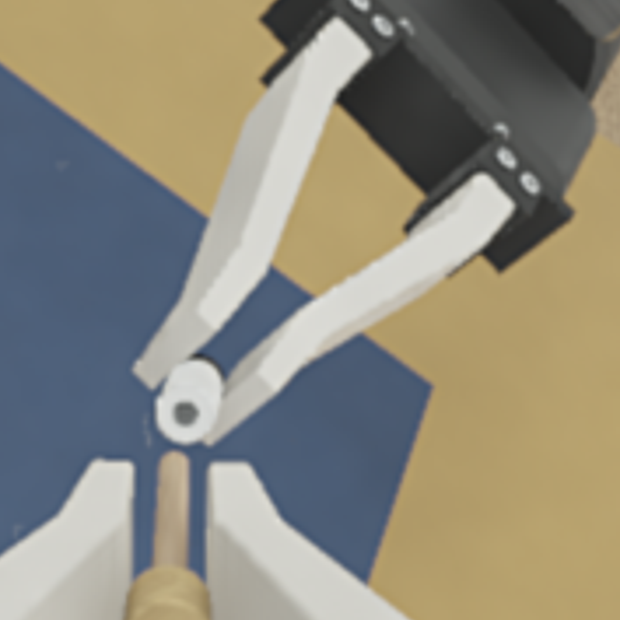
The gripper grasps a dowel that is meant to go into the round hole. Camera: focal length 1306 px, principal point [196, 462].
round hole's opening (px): [185, 413]
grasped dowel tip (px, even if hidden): [174, 464]
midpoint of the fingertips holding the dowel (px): [169, 542]
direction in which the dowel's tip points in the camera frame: [0.00, -0.30, 0.95]
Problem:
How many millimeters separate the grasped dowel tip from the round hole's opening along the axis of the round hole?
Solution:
Can't tell exactly from nearly end-on: roughly 4 to 26 mm. A look from the side would settle it.
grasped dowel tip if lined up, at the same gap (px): [174, 443]
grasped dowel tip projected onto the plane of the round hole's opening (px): [184, 432]
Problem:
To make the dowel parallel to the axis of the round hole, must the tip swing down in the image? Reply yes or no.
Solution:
yes
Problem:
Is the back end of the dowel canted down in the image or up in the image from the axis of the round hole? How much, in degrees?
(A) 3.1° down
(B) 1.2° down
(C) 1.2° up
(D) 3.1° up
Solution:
A
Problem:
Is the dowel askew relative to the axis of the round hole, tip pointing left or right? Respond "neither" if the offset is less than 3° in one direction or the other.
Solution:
left
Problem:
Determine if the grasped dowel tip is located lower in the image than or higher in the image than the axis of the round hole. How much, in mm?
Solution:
3.1 mm lower
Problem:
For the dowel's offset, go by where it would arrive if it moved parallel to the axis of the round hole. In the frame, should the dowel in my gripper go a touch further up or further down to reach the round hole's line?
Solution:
up
